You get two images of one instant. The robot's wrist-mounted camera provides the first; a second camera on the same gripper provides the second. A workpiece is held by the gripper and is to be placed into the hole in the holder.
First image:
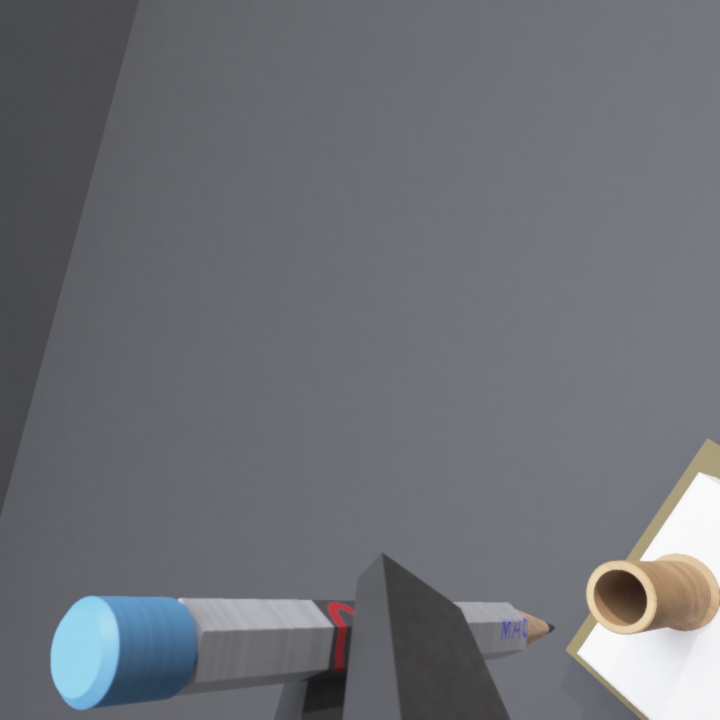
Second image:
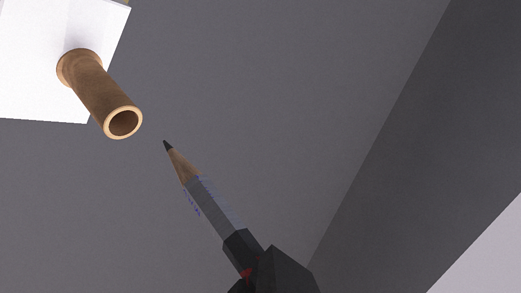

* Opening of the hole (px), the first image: (619, 597)
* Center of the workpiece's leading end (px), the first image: (552, 627)
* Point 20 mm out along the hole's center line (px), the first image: (583, 601)
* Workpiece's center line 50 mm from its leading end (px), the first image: (425, 634)
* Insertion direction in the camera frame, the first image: [0.63, 0.20, 0.75]
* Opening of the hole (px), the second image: (124, 123)
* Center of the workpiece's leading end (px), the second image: (163, 141)
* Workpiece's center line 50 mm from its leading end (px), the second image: (243, 250)
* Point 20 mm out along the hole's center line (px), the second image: (148, 154)
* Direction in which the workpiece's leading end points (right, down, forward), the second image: [-0.59, -0.65, 0.48]
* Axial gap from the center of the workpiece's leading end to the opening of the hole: 23 mm
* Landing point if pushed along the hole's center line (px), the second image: (134, 106)
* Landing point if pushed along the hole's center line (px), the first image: (596, 621)
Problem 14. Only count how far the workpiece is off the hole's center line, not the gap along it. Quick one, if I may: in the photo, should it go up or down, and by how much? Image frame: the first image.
Up, 4 mm
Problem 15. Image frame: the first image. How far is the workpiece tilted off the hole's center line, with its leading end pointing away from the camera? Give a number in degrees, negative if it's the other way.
4
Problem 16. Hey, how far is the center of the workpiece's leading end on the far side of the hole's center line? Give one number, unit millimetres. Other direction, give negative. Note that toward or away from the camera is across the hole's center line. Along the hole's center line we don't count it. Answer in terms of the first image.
7
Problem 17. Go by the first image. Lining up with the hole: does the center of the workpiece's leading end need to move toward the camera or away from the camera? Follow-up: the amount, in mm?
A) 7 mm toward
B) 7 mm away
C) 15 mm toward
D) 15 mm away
A
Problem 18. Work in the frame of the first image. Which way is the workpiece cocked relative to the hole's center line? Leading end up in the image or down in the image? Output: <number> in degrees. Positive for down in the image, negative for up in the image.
2
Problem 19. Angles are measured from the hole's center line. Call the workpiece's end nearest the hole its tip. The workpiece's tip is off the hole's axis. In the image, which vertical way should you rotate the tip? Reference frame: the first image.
Up
